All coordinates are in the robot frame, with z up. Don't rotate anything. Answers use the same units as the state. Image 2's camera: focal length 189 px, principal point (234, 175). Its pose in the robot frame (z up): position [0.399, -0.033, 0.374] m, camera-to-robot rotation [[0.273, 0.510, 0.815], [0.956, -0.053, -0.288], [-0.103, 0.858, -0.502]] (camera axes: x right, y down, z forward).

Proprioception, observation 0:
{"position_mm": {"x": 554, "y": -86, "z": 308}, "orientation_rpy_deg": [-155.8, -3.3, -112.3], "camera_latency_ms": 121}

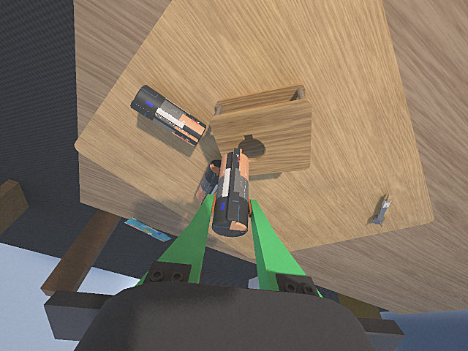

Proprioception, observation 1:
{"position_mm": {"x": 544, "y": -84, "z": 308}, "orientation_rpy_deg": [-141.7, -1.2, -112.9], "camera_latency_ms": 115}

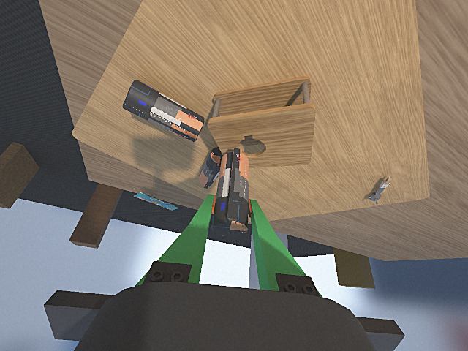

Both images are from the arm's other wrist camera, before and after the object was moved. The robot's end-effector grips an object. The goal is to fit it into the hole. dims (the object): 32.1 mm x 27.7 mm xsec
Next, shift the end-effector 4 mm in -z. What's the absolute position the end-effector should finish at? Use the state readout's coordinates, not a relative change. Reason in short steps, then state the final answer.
Now at {"x": 544, "y": -84, "z": 308}
Move by {"x": 0, "y": 0, "z": -4}
x: 544 + 0 = 544
y: -84 + 0 = -84
z: 308 - 4 = 304
Final answer: {"x": 544, "y": -84, "z": 304}
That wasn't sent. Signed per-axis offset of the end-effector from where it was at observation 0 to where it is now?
{"x": -10, "y": 2, "z": 0}
